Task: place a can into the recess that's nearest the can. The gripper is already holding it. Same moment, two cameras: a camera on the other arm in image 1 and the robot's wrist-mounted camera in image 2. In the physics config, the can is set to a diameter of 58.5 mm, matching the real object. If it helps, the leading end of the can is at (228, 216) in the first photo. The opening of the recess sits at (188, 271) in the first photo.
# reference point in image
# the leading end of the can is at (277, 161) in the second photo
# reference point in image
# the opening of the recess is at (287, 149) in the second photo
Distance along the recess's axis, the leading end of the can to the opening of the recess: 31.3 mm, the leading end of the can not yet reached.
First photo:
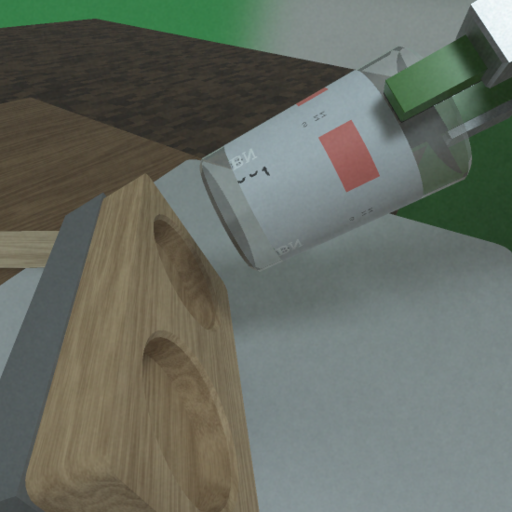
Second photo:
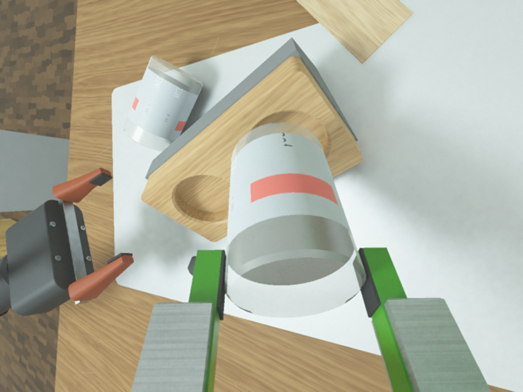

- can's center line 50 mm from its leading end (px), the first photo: (335, 161)
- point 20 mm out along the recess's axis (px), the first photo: (224, 254)
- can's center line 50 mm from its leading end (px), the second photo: (285, 221)
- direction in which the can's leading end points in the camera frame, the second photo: [-0.04, -0.71, 0.70]
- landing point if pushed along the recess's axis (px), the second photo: (274, 134)
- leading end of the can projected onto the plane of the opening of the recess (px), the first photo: (170, 246)
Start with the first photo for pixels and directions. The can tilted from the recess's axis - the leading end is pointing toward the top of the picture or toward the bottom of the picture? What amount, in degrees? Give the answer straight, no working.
0 deg
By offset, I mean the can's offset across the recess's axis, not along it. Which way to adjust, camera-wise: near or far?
Far.
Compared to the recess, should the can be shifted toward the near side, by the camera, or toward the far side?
Toward the far side, 8.0 mm.
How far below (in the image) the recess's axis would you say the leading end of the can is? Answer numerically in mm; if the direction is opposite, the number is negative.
-15.2
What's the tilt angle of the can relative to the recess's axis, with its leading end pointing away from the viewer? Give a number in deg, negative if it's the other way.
-1
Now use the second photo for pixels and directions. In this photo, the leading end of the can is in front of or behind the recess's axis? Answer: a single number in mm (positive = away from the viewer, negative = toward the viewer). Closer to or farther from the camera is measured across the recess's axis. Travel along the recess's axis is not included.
-15.0
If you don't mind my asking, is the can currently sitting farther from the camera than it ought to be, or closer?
closer
